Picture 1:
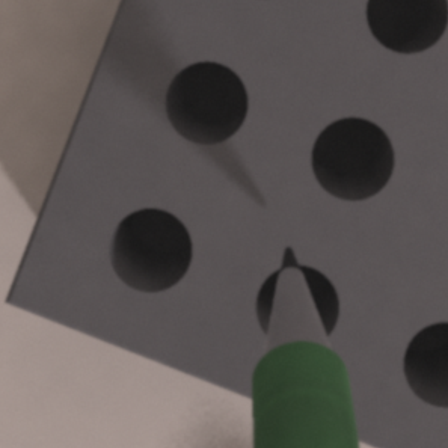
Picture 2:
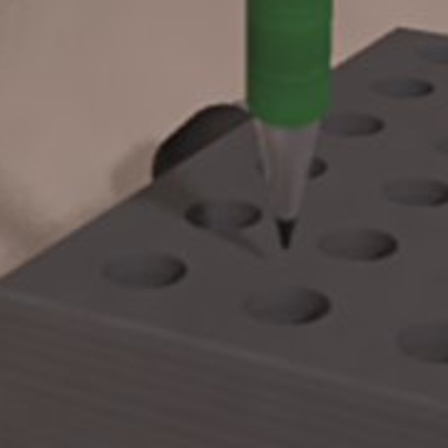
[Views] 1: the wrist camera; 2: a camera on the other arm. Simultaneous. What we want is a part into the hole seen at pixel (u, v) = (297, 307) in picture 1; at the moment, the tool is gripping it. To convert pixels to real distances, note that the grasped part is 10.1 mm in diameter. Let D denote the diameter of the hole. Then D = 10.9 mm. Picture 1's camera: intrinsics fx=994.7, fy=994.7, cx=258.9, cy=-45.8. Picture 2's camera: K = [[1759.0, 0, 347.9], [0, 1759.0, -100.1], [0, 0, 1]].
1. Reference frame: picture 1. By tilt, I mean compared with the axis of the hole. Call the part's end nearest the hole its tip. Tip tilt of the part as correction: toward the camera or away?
As correction, the tip should be tilted 20° away from the camera.
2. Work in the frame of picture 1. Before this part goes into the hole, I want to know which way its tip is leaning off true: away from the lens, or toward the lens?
Toward the lens
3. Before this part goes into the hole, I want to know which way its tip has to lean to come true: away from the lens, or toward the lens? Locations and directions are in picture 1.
Away from the lens
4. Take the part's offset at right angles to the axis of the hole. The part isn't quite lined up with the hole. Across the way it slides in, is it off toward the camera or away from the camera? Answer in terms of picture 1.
toward
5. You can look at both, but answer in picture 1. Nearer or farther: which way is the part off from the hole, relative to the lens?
Nearer
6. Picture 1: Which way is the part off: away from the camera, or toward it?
toward
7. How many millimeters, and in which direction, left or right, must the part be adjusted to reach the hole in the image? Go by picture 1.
0.6 mm, right
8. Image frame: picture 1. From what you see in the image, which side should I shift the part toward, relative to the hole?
The right
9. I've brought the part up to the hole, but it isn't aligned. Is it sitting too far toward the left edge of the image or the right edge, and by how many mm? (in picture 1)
The left edge, 0.6 mm
